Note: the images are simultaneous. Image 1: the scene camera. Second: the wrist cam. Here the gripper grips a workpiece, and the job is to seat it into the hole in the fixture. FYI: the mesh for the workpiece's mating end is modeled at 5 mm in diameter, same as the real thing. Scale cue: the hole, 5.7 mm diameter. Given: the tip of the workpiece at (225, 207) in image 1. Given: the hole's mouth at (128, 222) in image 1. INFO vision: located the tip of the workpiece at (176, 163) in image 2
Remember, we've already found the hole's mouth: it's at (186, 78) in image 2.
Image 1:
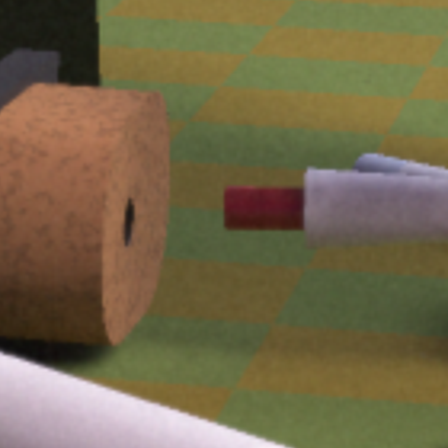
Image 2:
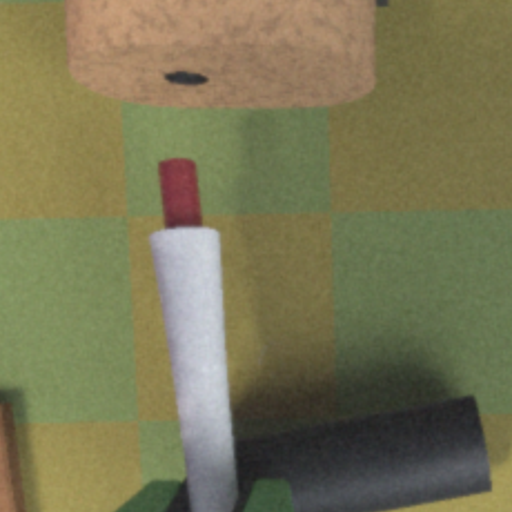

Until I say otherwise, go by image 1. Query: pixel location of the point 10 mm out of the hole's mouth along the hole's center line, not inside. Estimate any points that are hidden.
(213, 228)
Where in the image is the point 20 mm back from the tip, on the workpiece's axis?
(399, 209)
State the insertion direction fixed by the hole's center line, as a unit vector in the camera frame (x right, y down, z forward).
[-0.98, -0.08, 0.19]
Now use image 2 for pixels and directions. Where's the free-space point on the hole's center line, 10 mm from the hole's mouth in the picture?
(188, 156)
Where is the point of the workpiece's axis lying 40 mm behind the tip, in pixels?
(210, 465)
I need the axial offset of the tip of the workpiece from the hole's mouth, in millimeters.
11 mm
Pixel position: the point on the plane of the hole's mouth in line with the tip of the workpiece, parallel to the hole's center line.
(174, 72)
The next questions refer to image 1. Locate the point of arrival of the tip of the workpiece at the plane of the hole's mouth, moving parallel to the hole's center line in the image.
(127, 200)
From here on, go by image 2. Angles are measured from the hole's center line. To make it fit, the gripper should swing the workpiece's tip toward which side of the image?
Right
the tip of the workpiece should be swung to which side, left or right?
right
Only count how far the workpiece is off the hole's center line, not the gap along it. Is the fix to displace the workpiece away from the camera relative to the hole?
Yes
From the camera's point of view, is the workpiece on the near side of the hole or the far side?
The near side.
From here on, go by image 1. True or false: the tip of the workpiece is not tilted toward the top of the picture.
True
